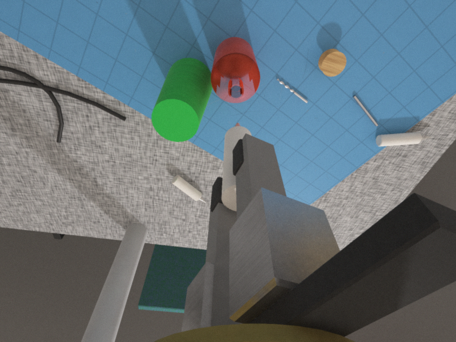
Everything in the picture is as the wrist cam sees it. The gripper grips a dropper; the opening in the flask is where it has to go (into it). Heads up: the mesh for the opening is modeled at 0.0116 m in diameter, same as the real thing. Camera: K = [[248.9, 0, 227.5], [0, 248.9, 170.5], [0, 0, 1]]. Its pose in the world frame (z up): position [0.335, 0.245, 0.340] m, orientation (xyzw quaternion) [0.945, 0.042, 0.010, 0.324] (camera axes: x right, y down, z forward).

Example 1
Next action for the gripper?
It's lined up and straight, so push it straight in.
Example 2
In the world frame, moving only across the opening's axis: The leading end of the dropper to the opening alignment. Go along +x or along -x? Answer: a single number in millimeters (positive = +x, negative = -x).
-0.1
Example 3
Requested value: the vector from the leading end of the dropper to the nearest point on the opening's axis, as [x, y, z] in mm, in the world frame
[-0.1, -0.1, 0.0]
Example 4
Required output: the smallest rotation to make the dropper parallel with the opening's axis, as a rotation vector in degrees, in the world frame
[0, 0, 0]
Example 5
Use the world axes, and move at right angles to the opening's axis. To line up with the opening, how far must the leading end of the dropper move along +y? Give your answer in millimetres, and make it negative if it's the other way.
-0.1
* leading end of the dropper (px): (237, 124)
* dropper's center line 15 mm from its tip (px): (238, 134)
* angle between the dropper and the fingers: 0°
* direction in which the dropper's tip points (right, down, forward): [0.02, -0.61, 0.79]
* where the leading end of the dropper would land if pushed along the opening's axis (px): (236, 91)
